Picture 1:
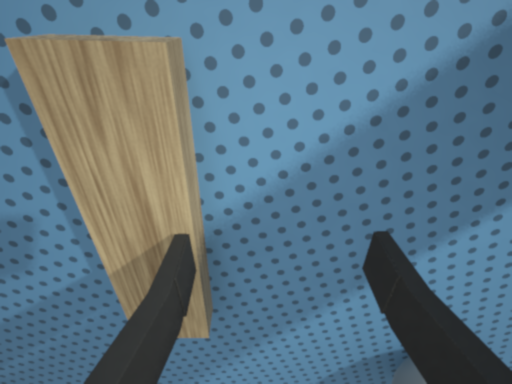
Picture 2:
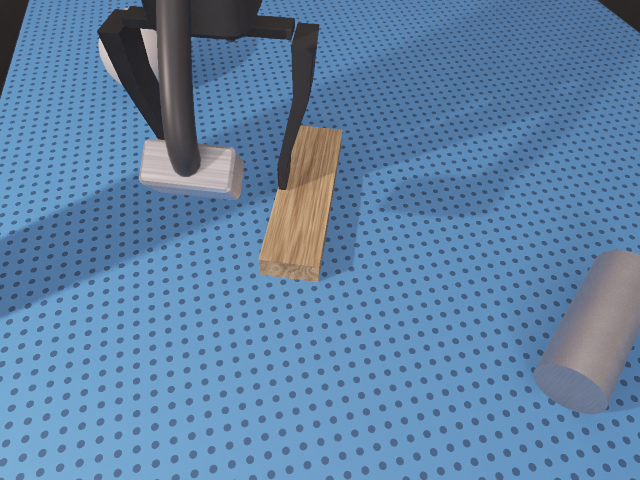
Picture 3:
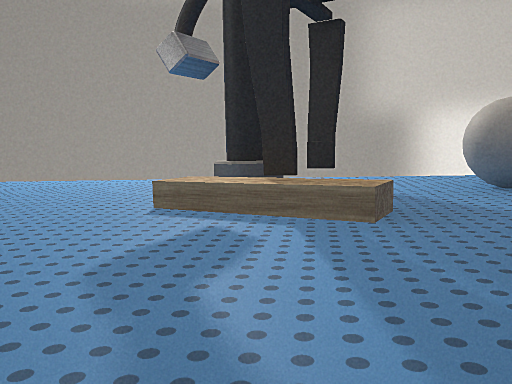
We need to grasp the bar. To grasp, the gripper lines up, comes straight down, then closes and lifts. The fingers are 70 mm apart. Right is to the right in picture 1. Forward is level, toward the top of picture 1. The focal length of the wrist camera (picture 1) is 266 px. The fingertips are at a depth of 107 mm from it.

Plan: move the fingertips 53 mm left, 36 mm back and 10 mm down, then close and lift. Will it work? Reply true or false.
true

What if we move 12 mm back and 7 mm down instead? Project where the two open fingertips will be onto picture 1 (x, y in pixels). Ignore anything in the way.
(199, 259) and (355, 257)

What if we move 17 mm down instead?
(201, 224) and (354, 222)

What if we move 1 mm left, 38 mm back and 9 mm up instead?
(198, 328) and (353, 326)

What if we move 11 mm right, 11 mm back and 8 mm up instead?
(219, 288) and (395, 286)
